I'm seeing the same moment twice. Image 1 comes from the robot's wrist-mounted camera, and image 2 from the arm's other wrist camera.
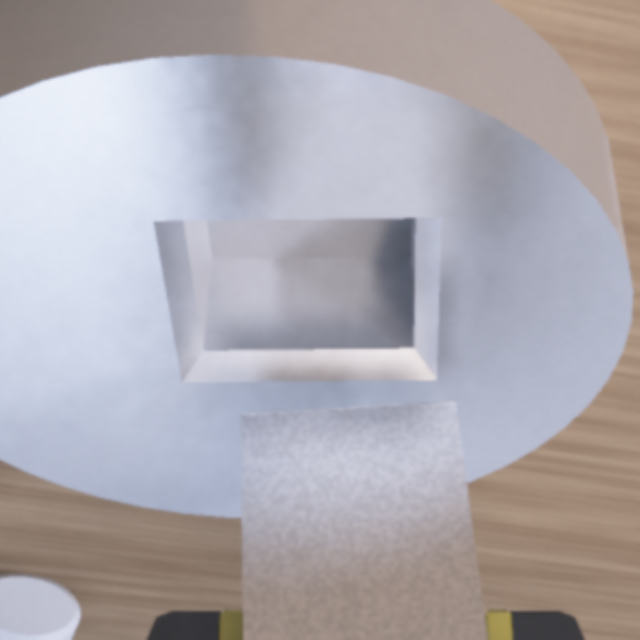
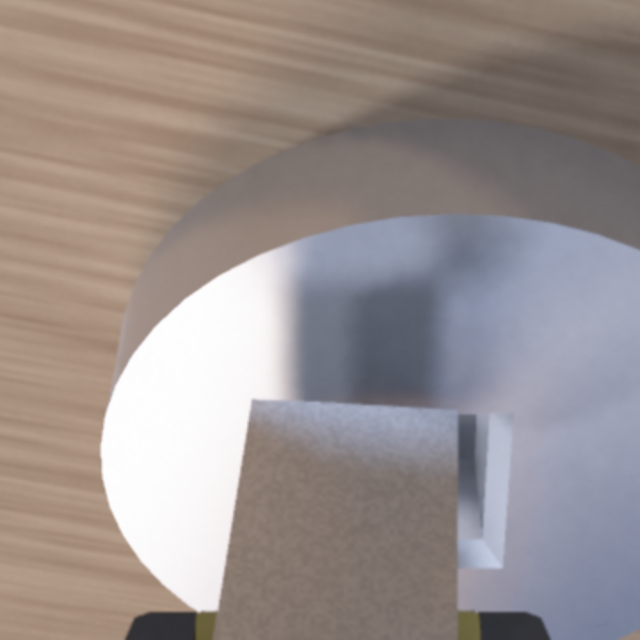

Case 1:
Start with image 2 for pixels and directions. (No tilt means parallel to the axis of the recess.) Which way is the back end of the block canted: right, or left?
It's canted left.
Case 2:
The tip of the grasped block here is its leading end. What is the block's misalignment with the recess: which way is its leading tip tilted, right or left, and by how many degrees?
Right, 4 degrees
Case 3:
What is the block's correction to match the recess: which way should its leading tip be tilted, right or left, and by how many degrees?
Left, 4 degrees
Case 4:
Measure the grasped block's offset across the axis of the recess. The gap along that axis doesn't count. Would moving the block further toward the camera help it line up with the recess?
No
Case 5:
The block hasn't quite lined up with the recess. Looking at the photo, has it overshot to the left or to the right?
It has overshot to the left.
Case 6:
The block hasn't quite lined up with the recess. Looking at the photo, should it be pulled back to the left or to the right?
It should be pulled back to the right.
